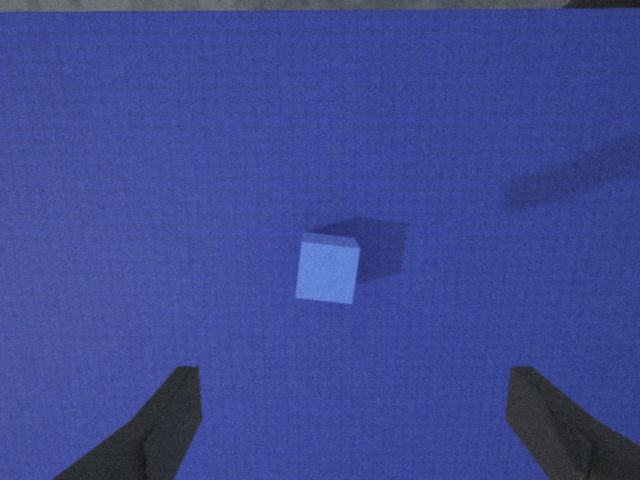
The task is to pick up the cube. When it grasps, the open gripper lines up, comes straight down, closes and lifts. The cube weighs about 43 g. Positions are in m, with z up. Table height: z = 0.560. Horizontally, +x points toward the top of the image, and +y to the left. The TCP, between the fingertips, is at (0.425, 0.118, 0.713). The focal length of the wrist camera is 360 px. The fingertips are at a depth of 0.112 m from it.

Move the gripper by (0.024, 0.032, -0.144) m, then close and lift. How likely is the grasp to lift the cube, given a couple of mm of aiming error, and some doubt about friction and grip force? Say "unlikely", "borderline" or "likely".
unlikely

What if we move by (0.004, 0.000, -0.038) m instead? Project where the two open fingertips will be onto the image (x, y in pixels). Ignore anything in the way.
(230, 329) and (461, 329)

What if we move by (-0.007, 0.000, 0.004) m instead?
(197, 421) and (512, 421)

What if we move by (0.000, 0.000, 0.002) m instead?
(198, 397) and (511, 397)

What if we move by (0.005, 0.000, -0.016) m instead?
(214, 353) and (485, 353)
